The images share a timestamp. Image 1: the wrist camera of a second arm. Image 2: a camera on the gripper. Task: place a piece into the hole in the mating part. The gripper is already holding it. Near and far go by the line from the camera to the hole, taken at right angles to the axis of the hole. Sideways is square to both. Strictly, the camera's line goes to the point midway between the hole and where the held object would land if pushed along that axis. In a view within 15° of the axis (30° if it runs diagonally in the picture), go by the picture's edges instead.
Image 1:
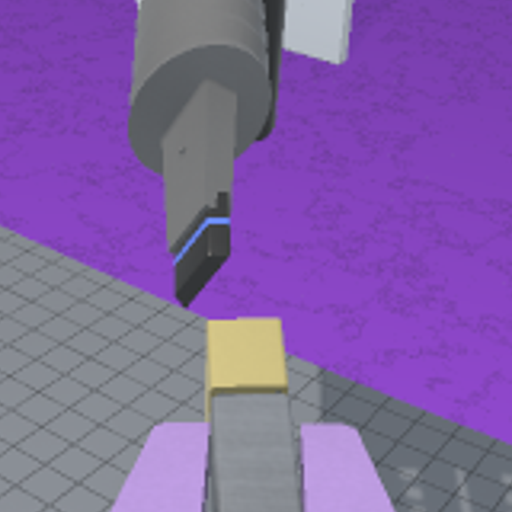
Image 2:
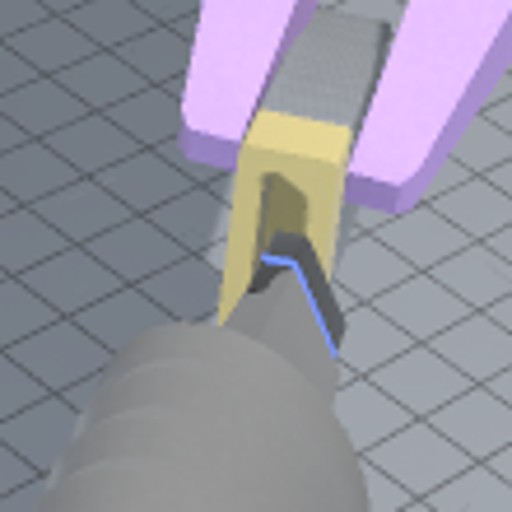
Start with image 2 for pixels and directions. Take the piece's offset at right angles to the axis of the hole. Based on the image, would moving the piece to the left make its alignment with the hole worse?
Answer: No
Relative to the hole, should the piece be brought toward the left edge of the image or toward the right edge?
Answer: It should be brought toward the left edge.
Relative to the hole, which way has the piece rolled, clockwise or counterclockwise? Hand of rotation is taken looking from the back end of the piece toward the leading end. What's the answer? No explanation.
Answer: Counterclockwise
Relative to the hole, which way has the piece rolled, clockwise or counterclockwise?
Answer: Counterclockwise
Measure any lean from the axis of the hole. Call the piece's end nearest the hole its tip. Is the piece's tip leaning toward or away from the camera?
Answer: It's leaning toward the camera.
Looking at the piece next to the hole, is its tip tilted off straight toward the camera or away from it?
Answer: Its tip is tilted off toward the camera.
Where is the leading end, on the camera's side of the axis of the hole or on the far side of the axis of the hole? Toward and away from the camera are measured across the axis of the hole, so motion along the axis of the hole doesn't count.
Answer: Camera's side
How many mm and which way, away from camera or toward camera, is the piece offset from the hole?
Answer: 3 mm toward the camera.
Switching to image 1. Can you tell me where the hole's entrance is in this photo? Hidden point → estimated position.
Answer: [241, 365]
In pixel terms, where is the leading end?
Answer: [199, 279]
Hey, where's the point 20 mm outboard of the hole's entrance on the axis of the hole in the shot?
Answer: [231, 233]
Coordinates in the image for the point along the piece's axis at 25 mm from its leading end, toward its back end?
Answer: [198, 144]
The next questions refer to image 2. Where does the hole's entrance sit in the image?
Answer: [277, 246]
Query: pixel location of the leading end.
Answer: [314, 284]
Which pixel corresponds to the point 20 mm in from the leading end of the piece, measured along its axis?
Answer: [264, 403]
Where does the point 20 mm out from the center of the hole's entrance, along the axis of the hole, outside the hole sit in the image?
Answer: [237, 343]
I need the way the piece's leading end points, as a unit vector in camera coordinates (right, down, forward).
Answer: [0.05, -0.56, 0.83]
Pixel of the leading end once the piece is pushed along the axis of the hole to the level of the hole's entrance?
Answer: [332, 234]
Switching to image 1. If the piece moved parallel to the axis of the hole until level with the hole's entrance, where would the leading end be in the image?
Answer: [202, 355]
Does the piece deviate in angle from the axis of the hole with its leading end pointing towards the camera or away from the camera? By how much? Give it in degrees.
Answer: 4° towards
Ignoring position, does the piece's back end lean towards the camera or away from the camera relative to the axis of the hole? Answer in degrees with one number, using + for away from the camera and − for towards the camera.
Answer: +4
